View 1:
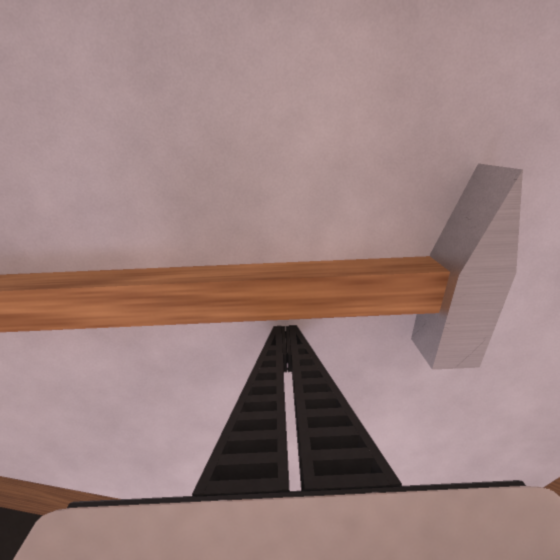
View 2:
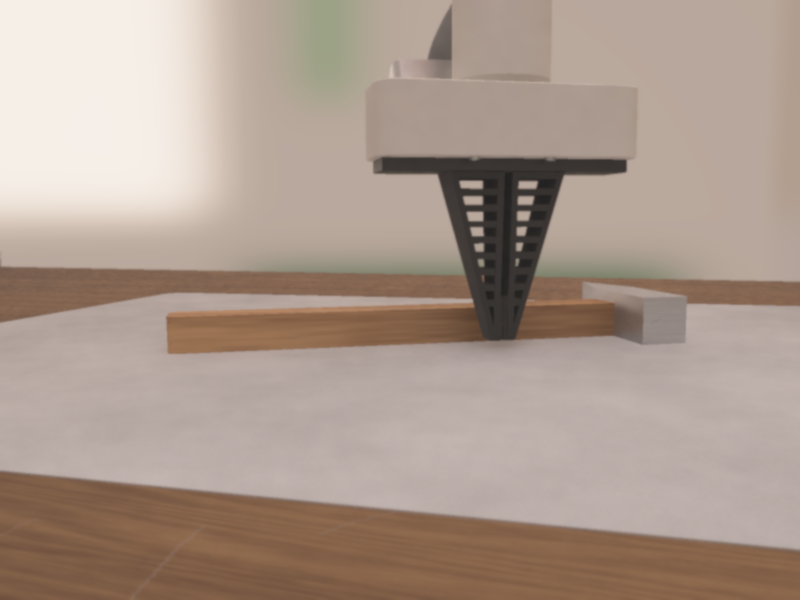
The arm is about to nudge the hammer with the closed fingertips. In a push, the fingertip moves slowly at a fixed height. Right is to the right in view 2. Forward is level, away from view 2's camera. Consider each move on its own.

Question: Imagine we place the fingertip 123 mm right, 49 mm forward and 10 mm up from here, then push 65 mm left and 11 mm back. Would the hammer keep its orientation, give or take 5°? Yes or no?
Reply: Yes

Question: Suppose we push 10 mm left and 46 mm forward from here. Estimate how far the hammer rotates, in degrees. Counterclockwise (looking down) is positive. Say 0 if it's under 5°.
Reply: -26

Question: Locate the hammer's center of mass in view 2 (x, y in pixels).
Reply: (596, 313)

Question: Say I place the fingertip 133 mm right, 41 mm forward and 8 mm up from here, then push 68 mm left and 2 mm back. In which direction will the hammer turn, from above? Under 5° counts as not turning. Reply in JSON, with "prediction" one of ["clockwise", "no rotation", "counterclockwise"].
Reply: {"prediction": "no rotation"}

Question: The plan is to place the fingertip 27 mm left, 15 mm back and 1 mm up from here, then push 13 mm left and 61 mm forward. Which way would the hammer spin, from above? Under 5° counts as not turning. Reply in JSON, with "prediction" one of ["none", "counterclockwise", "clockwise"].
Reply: {"prediction": "clockwise"}
